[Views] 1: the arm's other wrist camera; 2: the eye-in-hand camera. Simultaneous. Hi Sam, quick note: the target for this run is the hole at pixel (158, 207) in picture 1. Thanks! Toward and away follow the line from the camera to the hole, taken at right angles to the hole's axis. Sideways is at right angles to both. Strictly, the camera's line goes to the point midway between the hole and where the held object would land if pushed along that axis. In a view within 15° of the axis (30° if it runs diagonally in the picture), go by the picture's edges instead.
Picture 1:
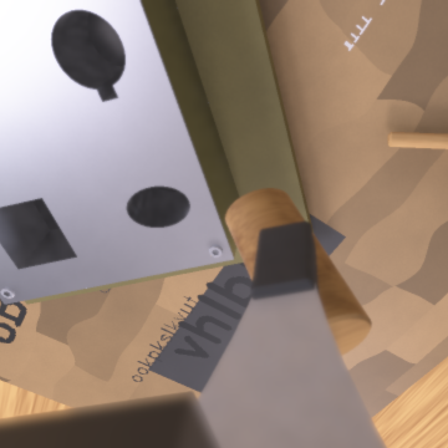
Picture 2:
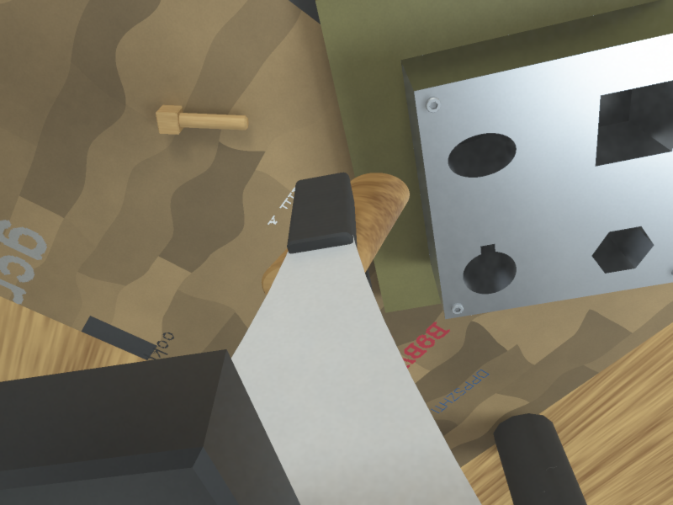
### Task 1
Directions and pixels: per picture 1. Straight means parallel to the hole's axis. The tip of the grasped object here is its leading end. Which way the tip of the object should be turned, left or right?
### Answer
It should be turned to the right.
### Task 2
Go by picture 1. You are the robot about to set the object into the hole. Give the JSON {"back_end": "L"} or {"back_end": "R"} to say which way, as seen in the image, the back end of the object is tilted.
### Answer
{"back_end": "R"}
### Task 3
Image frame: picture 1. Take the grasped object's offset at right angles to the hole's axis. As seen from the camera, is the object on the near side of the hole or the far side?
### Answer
near
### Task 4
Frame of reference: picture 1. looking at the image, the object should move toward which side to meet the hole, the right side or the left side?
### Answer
the left side
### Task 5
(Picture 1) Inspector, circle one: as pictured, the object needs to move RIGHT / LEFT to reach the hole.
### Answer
Left
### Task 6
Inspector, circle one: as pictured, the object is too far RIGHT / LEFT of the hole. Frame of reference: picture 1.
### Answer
Right
